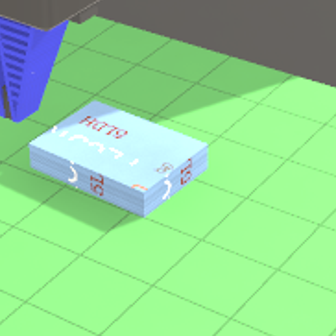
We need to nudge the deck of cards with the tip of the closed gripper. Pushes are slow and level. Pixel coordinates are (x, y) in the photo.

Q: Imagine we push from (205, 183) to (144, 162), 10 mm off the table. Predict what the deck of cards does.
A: It slides along with almost no turn.
